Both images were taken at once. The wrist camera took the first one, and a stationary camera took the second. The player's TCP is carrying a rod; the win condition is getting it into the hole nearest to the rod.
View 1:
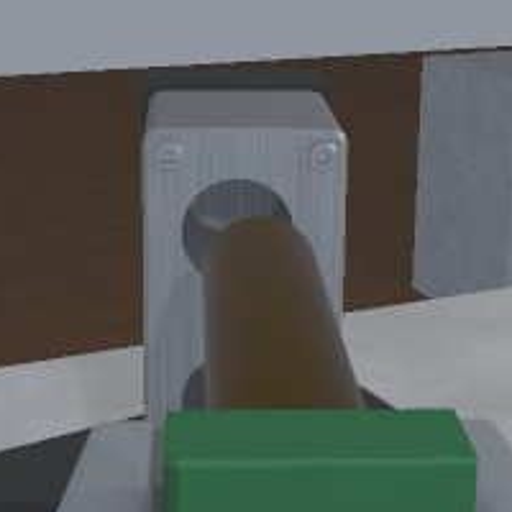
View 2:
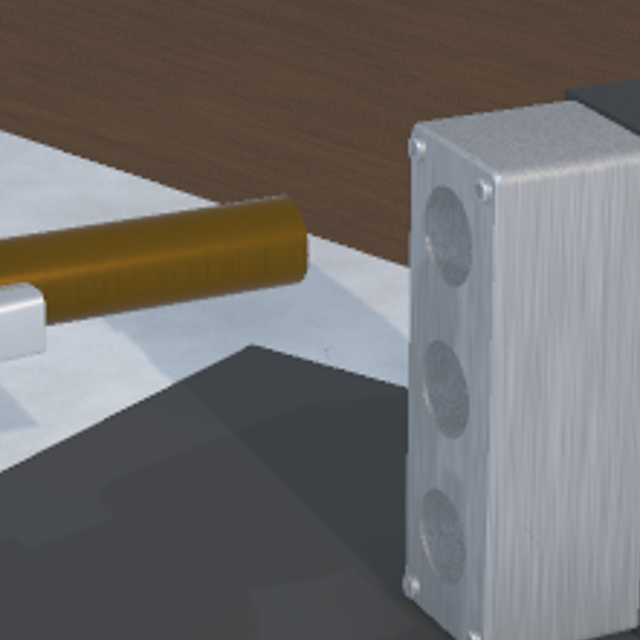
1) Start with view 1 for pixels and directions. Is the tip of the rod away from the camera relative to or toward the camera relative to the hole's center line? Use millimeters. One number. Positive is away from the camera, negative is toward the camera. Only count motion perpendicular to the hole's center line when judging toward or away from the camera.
-6.1
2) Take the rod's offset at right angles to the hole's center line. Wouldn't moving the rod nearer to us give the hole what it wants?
No
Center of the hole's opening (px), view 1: (237, 233)
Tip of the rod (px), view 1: (259, 271)
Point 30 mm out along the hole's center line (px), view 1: (244, 282)
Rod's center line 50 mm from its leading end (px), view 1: (282, 400)
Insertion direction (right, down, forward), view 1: [-0.03, -0.20, 0.98]
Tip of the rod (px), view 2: (289, 239)
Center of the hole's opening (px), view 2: (448, 236)
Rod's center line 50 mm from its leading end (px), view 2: (82, 273)
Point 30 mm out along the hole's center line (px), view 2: (332, 255)
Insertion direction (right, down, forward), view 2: [0.88, -0.17, 0.45]
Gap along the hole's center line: 41.9 mm
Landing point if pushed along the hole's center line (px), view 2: (452, 213)
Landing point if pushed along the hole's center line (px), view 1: (248, 204)
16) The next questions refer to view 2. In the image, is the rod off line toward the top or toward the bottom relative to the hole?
Toward the top
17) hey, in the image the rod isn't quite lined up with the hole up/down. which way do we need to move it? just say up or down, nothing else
down
